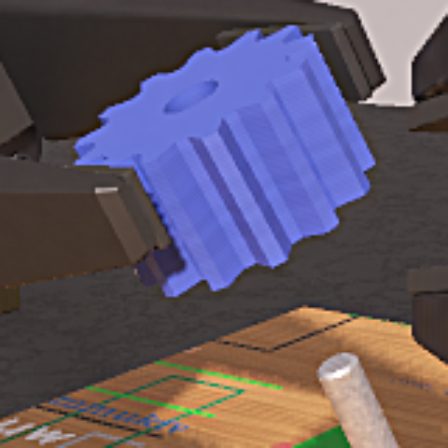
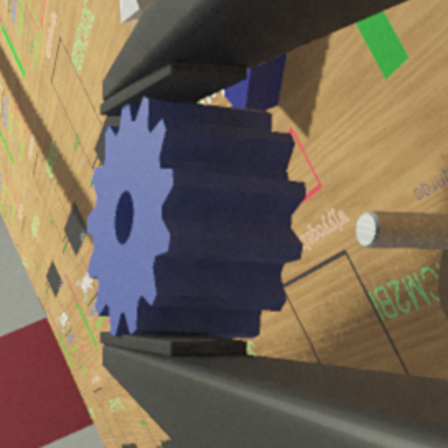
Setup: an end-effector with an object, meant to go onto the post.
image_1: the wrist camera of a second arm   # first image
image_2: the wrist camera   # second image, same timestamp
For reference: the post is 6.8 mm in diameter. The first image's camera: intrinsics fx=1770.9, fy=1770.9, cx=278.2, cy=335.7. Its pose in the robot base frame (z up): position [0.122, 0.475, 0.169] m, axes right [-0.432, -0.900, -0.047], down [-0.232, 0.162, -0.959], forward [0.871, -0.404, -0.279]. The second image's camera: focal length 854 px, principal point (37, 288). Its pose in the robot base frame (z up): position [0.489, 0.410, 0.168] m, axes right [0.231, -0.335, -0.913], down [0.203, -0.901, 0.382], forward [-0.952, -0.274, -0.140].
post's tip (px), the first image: (335, 363)
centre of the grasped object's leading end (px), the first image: (256, 218)
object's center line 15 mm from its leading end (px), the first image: (210, 133)
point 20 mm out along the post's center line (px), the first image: (284, 254)
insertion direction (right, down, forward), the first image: [0.40, 0.82, 0.41]
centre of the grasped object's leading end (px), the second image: (242, 226)
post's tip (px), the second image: (365, 229)
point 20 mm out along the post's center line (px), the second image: (264, 227)
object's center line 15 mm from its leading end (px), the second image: (159, 220)
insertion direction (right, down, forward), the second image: [0.97, 0.00, 0.24]
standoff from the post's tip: 25.9 mm
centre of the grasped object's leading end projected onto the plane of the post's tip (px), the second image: (376, 229)
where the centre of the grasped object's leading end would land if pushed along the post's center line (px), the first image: (323, 360)
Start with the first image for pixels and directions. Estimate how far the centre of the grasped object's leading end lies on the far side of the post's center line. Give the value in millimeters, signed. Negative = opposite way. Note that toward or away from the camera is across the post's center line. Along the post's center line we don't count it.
+3.0
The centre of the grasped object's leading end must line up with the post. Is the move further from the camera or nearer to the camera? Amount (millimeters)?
nearer, 3.0 mm
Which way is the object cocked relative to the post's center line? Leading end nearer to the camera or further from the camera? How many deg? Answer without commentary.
further, 1°
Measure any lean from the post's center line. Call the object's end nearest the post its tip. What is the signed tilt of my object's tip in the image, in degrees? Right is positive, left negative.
3°
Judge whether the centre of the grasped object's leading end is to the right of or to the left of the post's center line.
left
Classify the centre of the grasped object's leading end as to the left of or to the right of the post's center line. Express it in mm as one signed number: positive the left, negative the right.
+1.5
